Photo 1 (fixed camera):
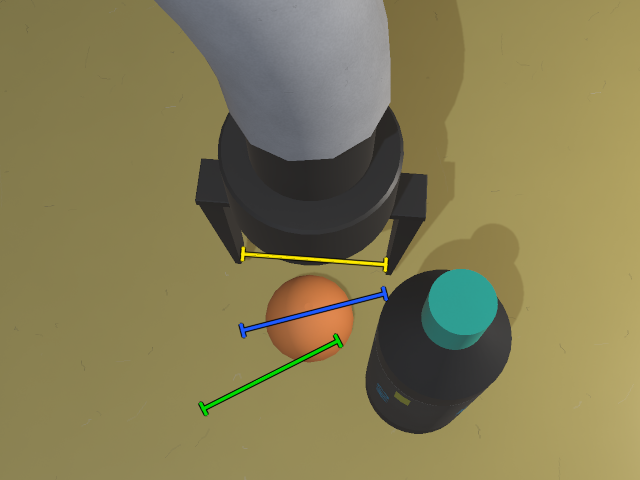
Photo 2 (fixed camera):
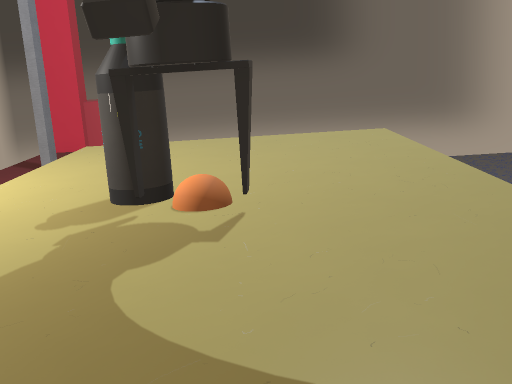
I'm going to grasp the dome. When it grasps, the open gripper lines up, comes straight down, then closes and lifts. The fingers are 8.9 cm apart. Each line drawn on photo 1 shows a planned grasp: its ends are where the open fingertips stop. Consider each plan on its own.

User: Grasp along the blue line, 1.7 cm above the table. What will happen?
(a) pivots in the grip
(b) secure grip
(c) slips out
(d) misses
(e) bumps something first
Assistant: c

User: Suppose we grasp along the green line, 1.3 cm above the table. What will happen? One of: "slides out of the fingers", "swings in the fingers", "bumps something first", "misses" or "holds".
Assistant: bumps something first
